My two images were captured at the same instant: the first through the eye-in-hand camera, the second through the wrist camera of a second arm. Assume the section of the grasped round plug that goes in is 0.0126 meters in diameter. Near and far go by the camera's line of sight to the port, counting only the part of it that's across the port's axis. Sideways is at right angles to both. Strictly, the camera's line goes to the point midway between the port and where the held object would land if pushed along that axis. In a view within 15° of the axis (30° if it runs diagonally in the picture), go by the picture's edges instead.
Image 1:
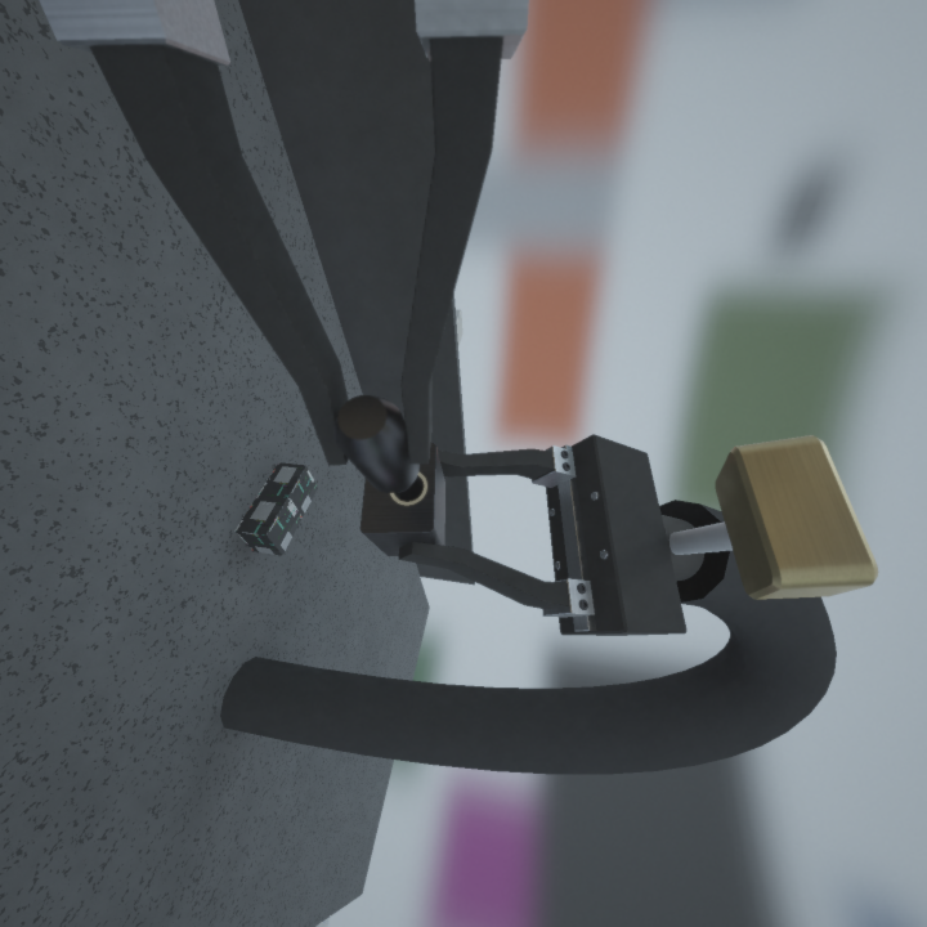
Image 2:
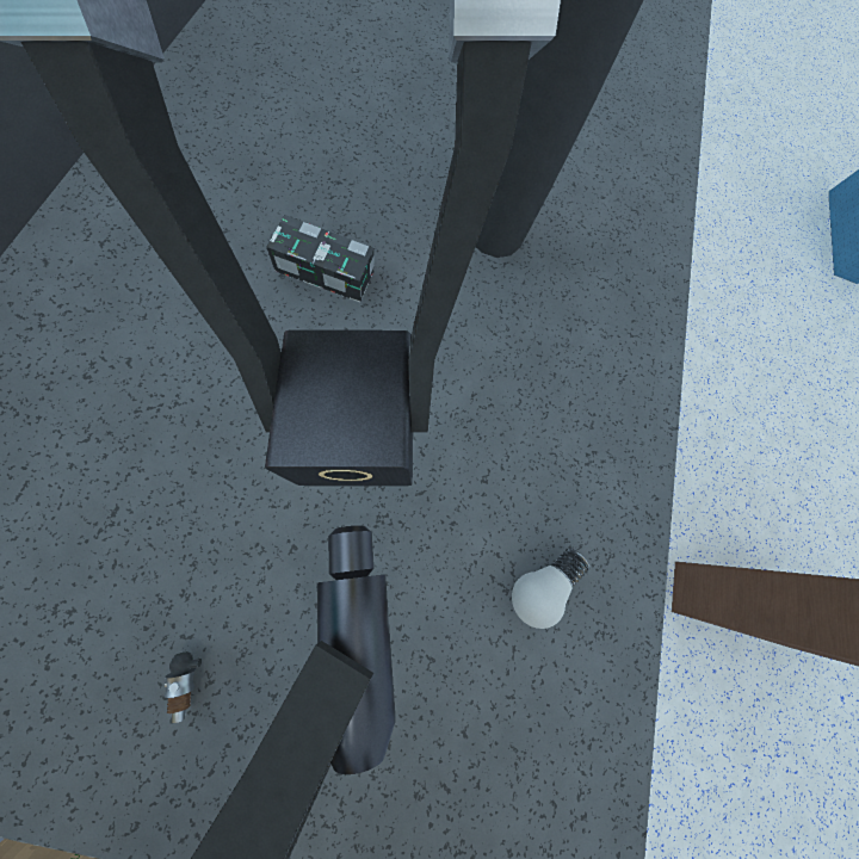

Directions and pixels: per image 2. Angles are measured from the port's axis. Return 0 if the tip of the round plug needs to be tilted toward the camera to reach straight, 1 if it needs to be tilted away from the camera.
0
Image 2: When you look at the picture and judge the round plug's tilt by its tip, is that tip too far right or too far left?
The tip is too far left.
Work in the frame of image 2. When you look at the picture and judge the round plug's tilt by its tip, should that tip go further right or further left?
The tip should go further right.
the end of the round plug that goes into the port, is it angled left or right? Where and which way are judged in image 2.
left
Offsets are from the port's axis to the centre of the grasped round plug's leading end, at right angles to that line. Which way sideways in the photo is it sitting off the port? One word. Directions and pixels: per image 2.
right
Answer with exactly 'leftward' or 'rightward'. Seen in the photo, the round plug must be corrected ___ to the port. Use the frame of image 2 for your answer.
leftward
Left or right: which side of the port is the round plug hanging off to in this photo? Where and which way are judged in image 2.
right
